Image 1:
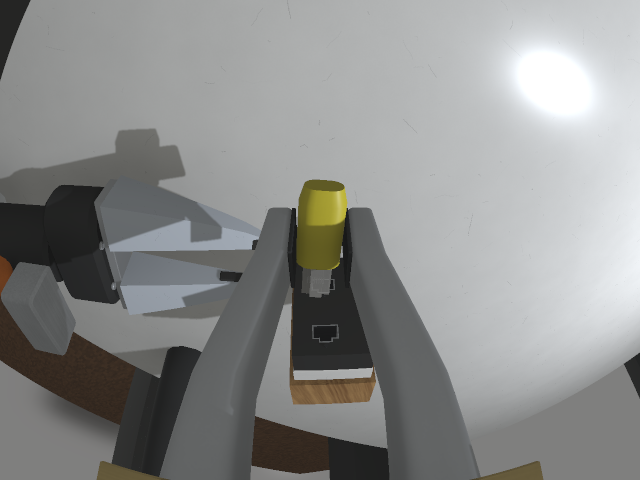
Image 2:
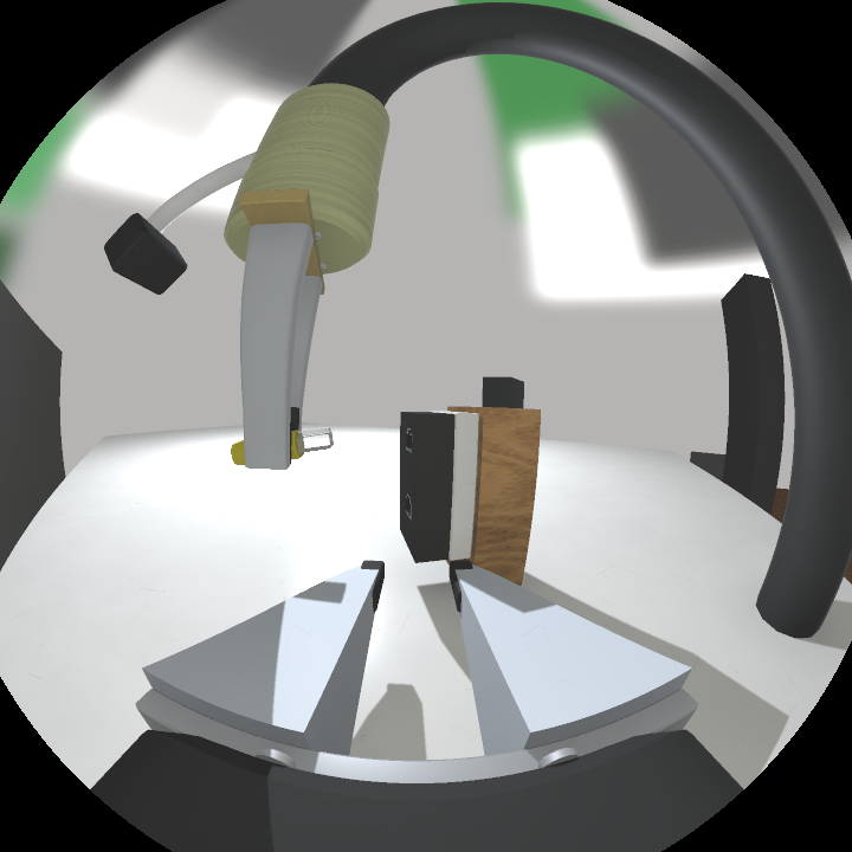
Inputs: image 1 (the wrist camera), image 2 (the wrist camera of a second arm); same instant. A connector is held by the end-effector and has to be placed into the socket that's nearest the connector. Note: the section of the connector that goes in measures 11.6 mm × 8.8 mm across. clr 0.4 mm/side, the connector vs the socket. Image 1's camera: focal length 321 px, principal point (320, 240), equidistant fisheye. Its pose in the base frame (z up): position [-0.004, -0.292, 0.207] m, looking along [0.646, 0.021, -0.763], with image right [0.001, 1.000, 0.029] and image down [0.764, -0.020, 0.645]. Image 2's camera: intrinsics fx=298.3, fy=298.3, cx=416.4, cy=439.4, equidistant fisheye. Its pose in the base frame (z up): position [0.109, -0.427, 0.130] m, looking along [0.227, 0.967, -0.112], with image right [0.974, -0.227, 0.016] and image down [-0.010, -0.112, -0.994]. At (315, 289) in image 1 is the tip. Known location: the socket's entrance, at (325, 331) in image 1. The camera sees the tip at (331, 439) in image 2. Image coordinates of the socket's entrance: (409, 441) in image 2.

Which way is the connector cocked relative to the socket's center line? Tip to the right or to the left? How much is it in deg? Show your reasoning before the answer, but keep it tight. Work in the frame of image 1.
Tip at (315, 289)
30 mm back along its center line: (320, 229)
If it were straight, that would be at (314, 235)
The difference has a component of 6.1 px to the right
At about 2.67 px/mm, that's 6.1 / 2.67 = 2.3 mm
Its tail end leans asin(2.3 / 30) = 4° that way, so its tip points to the left
Answer: left, 4°
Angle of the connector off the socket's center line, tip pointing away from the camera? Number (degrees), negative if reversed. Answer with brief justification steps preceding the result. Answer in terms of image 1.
If it were straight, the connector would be seen about 41° from end-on
It's seen about 49° from end-on
Its tail end leans 49 - 41 = 8° further from the camera, so its tip points nearer to the camera
Answer: -8
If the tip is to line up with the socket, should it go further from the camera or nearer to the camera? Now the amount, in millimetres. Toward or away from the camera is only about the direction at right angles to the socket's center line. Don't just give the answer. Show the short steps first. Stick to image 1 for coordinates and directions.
Image 1: tip at (315, 289), socket at (325, 331)
Image 2: tip at (331, 439), socket at (409, 441)
Let g be the gap along the axis, d the offset away from image 1's camera, and s the offset to the right in image 1
s ≈ -4.8 mm
In image 1 it looks 18.4 mm out along the axis: 0.55 g + 0.83 d + 0.02 s = 18.4
In image 2 it looks 35.3 mm out along the axis: 0.98 g + 0.03 d + 0.2 s = 35.3
Solving: g = 37.1 mm, d = -2.3 mm
Answer: further, 2.3 mm
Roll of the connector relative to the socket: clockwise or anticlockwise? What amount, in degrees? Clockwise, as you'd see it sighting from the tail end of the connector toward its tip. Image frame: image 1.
clockwise, 2°
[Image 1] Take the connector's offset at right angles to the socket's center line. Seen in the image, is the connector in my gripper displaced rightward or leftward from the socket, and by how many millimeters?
Leftward, 4.8 mm
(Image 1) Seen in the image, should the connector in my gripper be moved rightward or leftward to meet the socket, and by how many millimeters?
Rightward, 4.8 mm
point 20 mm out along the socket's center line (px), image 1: (325, 308)
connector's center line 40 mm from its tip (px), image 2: (251, 451)
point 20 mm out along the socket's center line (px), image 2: (367, 442)
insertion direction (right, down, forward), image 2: [0.97, -0.01, 0.23]
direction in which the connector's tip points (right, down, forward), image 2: [0.98, -0.14, 0.13]
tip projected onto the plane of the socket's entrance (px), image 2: (411, 438)
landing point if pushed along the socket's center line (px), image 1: (316, 335)
